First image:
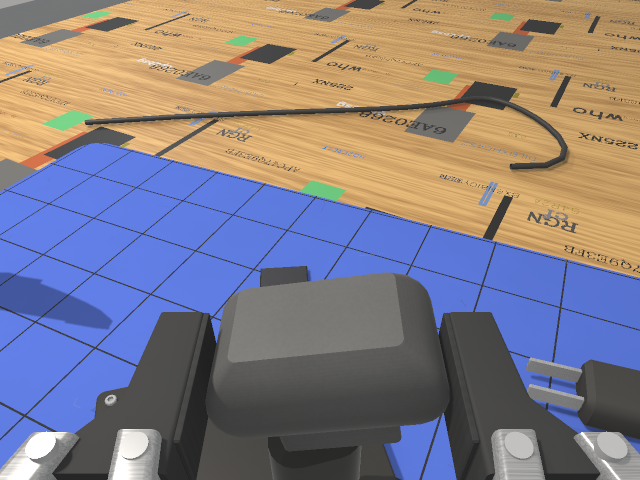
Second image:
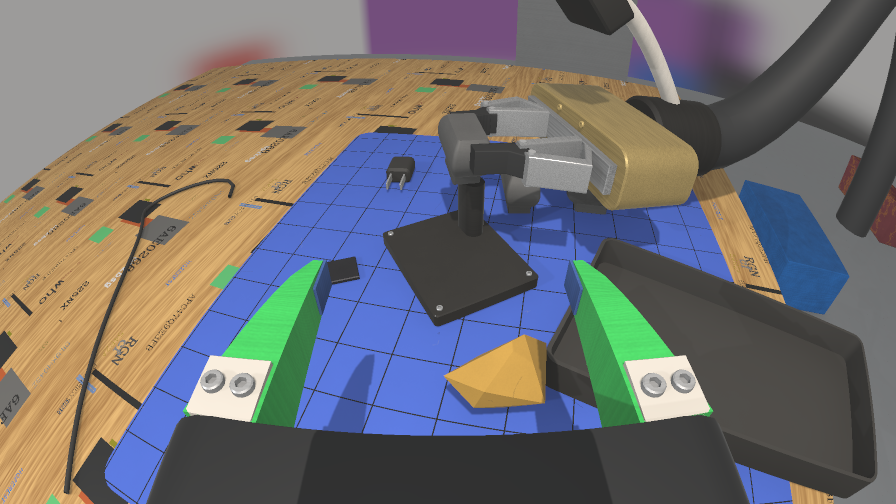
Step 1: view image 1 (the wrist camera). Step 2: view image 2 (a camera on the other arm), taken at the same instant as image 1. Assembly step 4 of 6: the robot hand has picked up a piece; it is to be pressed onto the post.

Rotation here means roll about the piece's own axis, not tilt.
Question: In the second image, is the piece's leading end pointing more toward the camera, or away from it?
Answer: away
